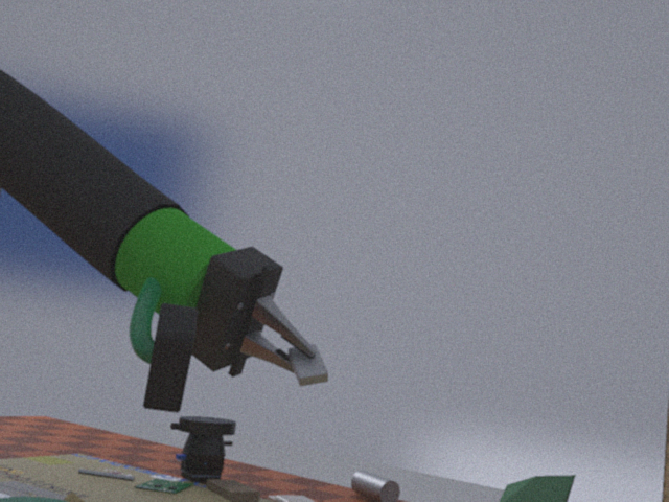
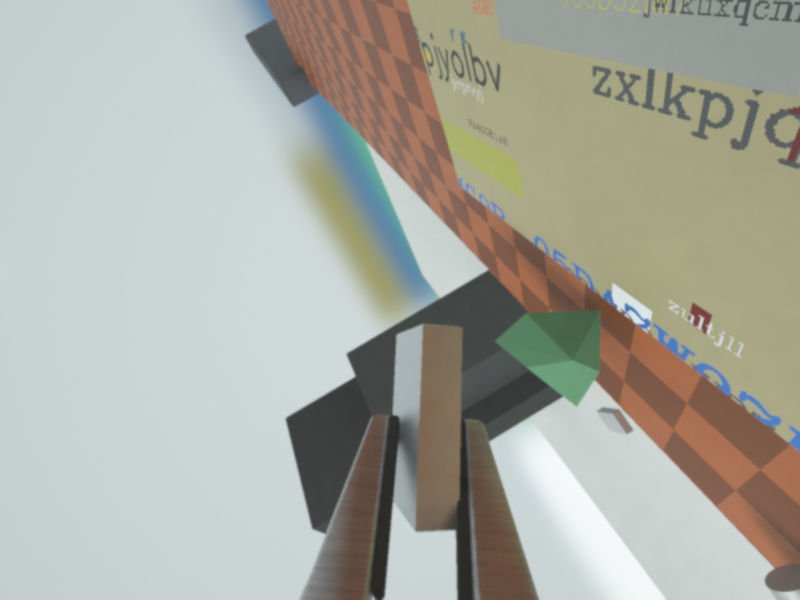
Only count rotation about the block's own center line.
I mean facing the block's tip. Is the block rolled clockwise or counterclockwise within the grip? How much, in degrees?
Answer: 18° counterclockwise
